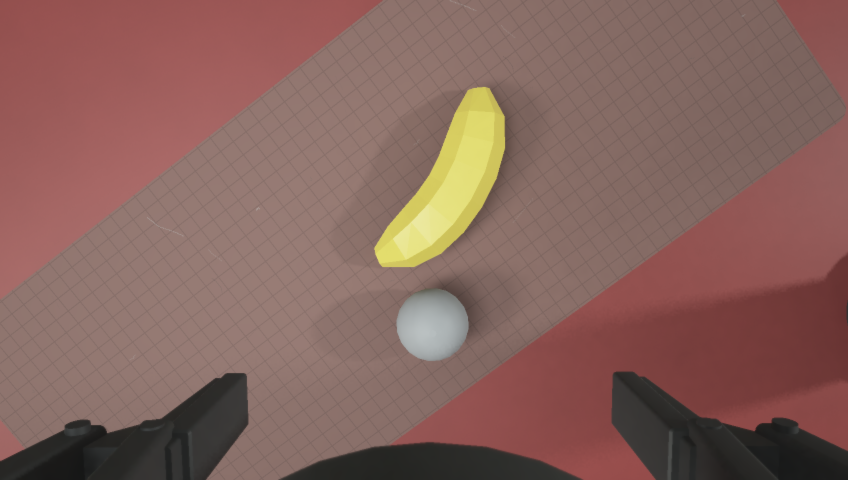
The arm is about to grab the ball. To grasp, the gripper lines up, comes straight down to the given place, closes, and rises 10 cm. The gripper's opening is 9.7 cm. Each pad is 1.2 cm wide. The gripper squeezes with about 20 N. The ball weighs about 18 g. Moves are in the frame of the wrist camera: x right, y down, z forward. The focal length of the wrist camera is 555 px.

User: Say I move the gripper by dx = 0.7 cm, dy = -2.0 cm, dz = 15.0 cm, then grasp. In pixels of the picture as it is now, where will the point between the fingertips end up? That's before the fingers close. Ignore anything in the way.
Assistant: (440, 281)

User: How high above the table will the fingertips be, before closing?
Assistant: 1.9 cm

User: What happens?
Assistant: A finger catches its edge, and pushes it aside.
